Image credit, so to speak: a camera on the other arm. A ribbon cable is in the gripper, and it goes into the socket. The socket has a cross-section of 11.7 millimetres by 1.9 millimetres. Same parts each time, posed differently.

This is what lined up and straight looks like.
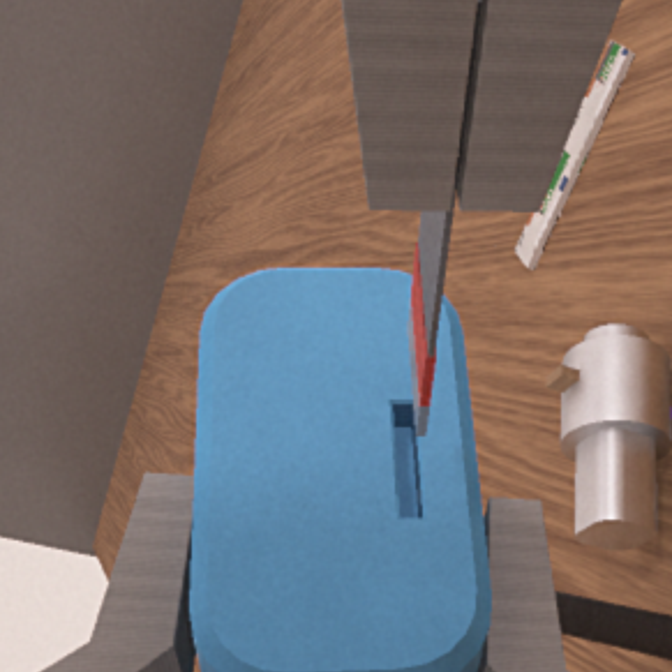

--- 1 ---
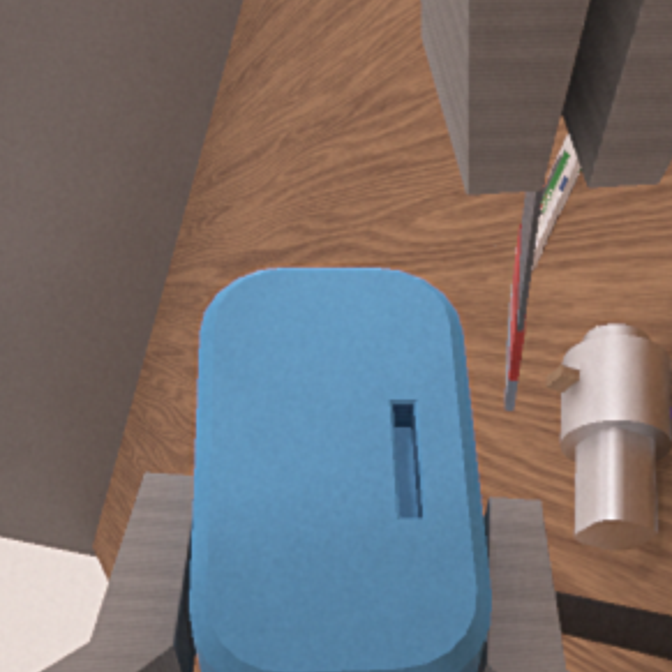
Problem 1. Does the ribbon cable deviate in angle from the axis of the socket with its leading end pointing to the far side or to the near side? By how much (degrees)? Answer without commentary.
Far side, 1 degree
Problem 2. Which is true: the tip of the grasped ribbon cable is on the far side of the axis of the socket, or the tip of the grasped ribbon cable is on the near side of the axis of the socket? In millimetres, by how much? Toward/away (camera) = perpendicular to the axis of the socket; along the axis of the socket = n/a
Far side, 4.8 mm
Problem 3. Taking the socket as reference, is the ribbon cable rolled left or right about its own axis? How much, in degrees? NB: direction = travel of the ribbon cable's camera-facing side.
Left, 8 degrees
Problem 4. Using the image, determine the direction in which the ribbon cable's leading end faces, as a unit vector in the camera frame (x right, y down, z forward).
[-0.05, 0.53, 0.84]

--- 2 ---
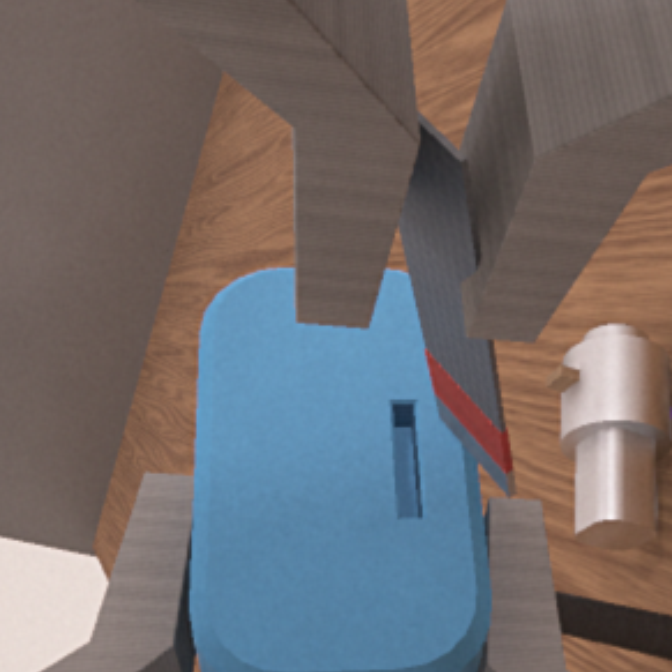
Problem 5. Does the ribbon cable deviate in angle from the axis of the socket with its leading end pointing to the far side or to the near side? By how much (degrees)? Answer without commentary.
Far side, 2 degrees
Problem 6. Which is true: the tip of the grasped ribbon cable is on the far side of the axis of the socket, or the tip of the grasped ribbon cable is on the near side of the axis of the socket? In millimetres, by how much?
Far side, 0.9 mm
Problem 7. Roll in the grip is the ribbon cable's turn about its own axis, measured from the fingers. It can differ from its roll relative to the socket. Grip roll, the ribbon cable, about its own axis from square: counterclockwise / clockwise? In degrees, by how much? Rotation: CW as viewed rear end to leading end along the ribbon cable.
Counterclockwise, 30 degrees
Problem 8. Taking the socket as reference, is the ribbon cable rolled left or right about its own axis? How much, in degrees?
Right, 30 degrees
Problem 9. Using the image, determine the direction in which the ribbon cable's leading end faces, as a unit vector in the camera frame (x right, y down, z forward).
[0.10, 0.52, 0.85]

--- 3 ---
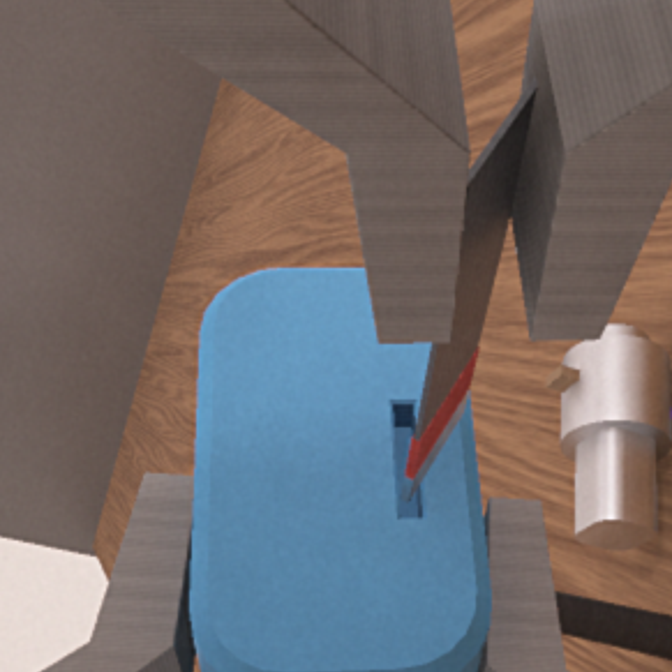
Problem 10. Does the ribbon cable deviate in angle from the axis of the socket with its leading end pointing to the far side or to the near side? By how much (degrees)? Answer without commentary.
Far side, 2 degrees
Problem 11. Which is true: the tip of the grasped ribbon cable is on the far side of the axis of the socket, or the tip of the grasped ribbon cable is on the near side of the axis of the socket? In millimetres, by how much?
Far side, 0.4 mm
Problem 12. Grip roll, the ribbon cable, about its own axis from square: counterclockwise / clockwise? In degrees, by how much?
Clockwise, 31 degrees
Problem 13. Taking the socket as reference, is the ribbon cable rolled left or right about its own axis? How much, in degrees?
Left, 31 degrees
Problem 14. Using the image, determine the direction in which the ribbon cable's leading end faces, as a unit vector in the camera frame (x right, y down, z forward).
[-0.14, 0.50, 0.86]

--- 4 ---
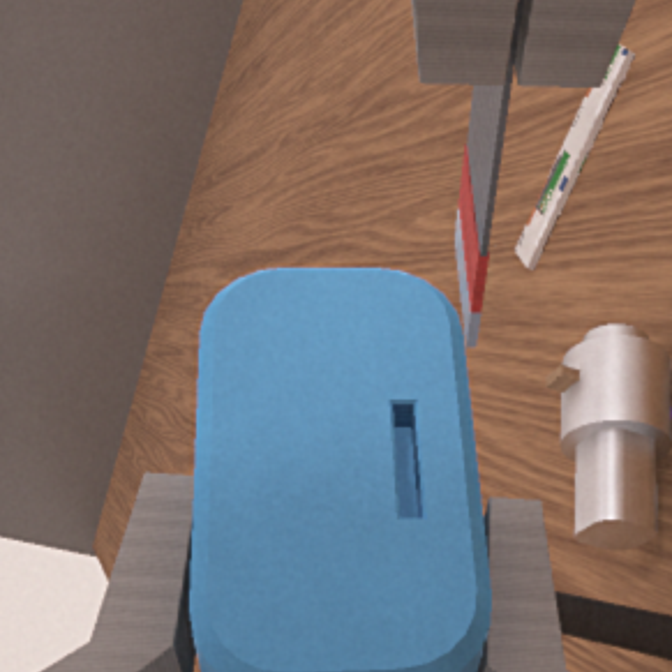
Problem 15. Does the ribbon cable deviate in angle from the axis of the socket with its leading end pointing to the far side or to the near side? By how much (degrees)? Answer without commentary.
Far side, 1 degree
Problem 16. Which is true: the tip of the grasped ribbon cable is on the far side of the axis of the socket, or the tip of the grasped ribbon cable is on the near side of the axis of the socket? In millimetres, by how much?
Far side, 4.6 mm
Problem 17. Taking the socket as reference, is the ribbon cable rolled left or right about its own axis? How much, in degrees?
0 degrees
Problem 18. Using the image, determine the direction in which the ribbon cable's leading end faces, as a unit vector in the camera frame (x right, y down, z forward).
[-0.09, 0.52, 0.85]
